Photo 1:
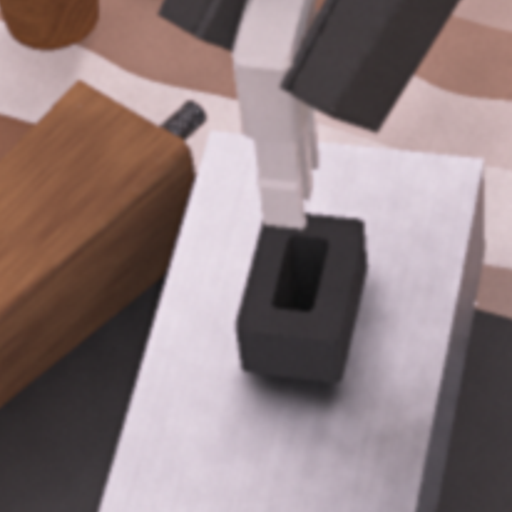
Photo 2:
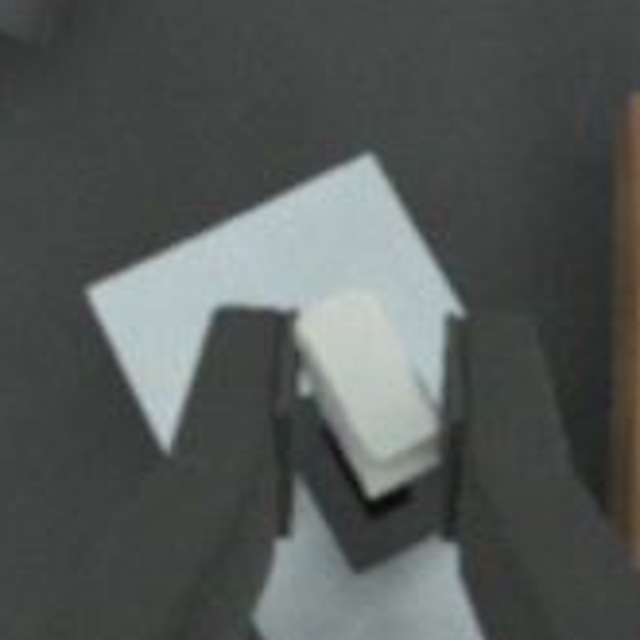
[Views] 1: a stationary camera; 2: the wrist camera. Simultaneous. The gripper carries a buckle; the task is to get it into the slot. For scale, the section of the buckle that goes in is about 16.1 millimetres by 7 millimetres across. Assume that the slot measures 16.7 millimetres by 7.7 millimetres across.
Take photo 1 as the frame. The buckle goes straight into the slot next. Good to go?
Yes. It's lined up and straight, so slide it straight in.

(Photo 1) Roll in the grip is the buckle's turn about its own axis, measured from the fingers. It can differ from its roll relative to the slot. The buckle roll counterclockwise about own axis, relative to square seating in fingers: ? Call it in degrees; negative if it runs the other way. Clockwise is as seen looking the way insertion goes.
30
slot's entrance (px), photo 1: (300, 273)
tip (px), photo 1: (291, 193)
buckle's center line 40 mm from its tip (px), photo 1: (274, 28)
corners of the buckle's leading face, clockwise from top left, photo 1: (279, 159), (320, 163), (303, 228), (262, 223)
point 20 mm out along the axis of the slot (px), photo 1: (292, 199)
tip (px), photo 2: (367, 440)
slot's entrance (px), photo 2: (366, 463)
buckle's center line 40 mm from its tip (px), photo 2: (369, 381)
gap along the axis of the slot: 22 mm
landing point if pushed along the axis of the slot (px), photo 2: (366, 463)
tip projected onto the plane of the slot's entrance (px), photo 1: (300, 273)
